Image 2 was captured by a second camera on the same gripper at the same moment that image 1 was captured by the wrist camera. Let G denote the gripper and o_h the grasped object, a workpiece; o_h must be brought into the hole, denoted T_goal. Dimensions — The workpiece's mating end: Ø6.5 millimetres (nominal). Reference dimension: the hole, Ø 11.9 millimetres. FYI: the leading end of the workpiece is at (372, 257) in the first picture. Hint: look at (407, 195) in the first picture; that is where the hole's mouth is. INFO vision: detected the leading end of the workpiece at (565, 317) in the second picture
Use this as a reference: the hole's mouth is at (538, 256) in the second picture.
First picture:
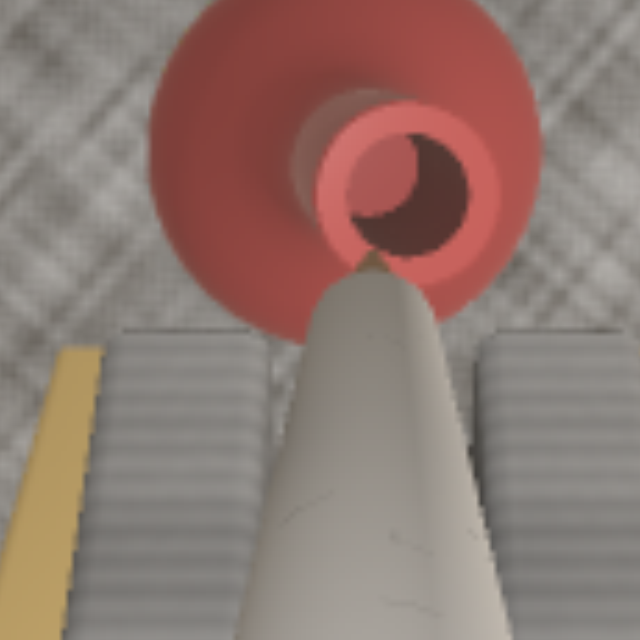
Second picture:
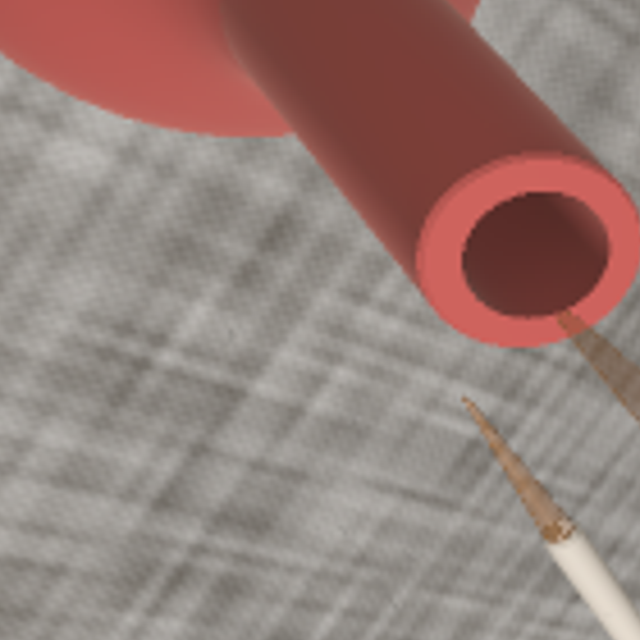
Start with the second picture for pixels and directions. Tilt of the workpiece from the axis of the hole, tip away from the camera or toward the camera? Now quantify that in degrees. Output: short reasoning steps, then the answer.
If it were straight, the workpiece would be seen about 40° from end-on
It's seen about 36° from end-on
Its back end leans 40 - 36 = 4° toward the camera, so its tip points away from the camera
So: Away, 4°
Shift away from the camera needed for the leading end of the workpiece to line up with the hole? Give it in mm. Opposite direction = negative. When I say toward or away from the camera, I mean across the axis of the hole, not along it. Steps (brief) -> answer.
Tip at (565, 317), hole at (538, 256)
Gap along the axis ≈ 14.7 mm
Pushed straight in, it lands at (477, 215)
Its miss has a component of 68.6 px toward the camera
Scale that way ≈ 11.33 px/mm
Offset = 68.6 / 11.33 = 6.1 mm
So: 6.1
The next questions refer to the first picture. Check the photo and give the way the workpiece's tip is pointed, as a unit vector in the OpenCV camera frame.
[0.00, 0.04, 1.00]
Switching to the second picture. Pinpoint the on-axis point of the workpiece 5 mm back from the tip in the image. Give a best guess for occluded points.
(596, 349)
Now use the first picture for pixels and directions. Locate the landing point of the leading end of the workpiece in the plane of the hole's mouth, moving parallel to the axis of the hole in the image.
(358, 238)
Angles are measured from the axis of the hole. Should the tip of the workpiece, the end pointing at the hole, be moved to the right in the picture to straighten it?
No
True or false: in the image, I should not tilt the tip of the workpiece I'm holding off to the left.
False
